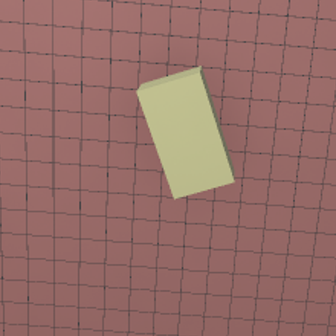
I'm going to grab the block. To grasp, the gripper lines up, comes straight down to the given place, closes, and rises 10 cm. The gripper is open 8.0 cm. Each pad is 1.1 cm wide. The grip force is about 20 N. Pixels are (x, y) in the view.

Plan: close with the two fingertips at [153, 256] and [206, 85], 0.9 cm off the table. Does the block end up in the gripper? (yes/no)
no
